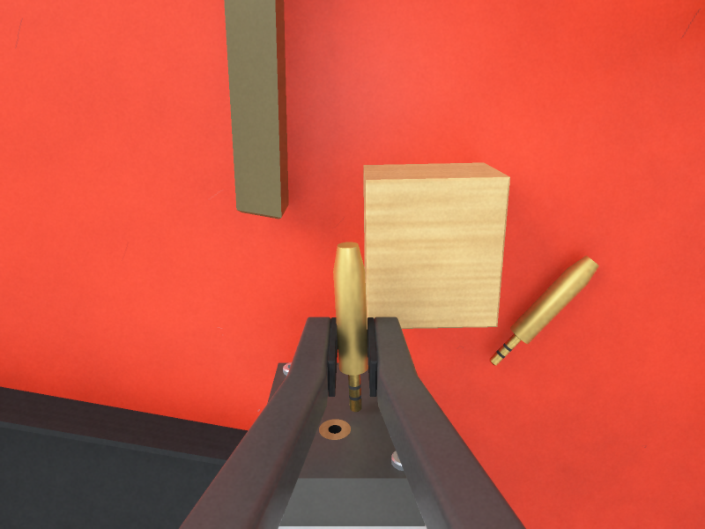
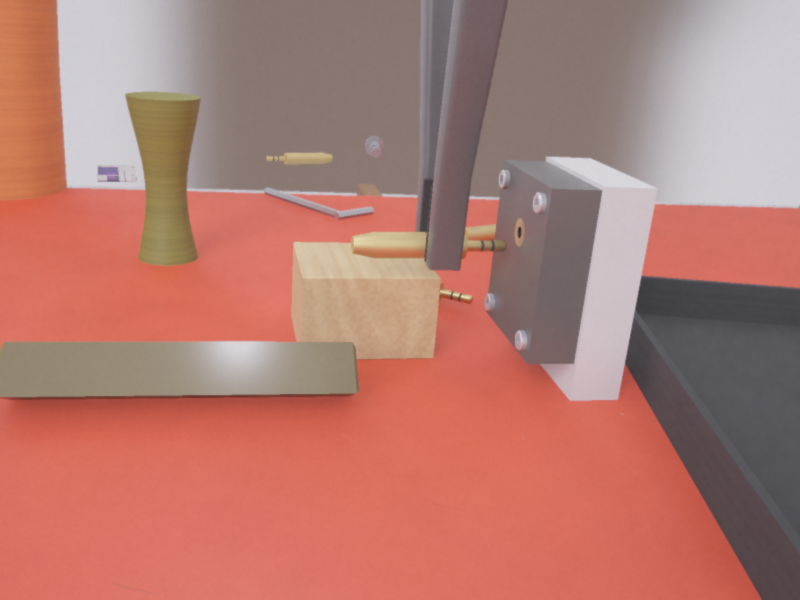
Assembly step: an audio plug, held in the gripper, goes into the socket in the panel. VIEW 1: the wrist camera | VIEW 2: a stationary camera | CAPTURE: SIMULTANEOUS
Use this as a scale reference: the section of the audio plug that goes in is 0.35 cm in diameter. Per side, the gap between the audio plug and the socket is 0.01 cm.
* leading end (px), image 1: (355, 409)
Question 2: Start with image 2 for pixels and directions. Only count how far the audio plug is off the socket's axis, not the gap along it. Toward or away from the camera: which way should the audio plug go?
Toward the camera
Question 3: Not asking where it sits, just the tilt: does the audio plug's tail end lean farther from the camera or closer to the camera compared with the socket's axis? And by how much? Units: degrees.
2 degrees closer
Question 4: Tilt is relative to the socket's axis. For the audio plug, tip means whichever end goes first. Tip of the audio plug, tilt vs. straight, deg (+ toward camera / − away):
-2°
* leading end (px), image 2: (505, 245)
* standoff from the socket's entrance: 2.0 mm
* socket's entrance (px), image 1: (334, 429)
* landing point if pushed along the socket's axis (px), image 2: (511, 246)
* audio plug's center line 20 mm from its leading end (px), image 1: (352, 348)
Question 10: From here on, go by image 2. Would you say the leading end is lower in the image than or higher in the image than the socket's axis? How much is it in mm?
4.4 mm lower
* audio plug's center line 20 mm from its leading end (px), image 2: (445, 245)
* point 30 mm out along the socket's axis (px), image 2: (425, 230)
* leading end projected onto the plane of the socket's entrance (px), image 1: (355, 415)
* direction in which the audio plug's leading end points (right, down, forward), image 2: [0.97, -0.01, 0.24]
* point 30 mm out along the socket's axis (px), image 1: (333, 332)
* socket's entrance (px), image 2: (519, 232)
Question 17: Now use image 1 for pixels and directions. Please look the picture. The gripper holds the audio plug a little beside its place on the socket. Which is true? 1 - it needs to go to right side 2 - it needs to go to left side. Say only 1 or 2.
2
